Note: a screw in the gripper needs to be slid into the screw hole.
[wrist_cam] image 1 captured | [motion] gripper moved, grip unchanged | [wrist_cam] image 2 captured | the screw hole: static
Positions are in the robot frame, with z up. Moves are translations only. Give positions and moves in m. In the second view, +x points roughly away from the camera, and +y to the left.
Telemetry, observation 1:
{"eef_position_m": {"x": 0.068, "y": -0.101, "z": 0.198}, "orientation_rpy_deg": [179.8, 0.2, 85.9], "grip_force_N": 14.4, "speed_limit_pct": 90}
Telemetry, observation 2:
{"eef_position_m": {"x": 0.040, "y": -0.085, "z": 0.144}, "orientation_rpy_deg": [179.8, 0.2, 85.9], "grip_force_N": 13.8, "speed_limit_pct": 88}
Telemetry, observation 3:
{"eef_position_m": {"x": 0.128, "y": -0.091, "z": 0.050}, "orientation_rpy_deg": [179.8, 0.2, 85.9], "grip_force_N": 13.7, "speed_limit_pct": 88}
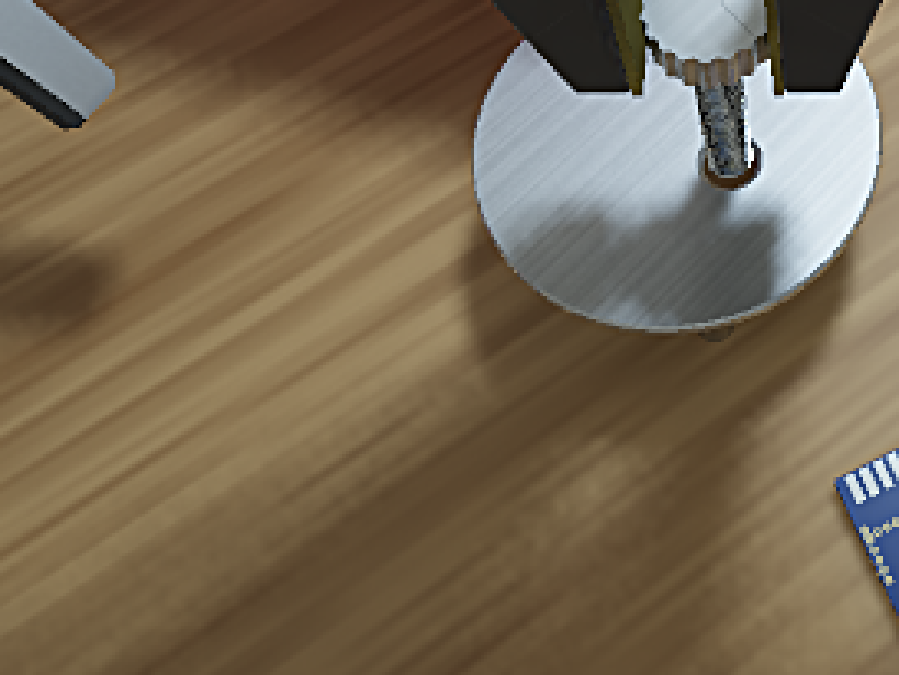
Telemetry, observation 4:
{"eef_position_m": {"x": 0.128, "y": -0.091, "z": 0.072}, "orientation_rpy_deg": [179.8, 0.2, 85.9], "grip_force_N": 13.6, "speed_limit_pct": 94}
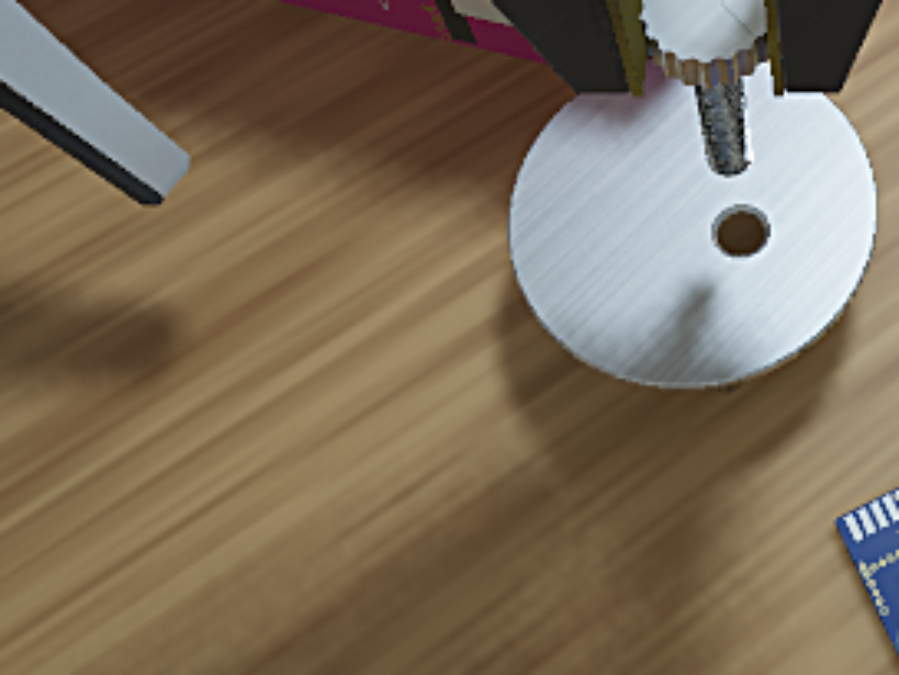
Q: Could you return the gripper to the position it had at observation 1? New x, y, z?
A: {"x": 0.068, "y": -0.101, "z": 0.198}
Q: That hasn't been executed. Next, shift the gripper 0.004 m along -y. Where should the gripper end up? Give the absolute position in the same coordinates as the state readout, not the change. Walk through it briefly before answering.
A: Now at {"x": 0.128, "y": -0.091, "z": 0.072}
Move by {"x": 0.000, "y": -0.004, "z": 0.000}
x: 0.128 + 0.000 = 0.128
y: -0.091 - 0.004 = -0.095
z: 0.072 + 0.000 = 0.072
Answer: {"x": 0.128, "y": -0.095, "z": 0.072}
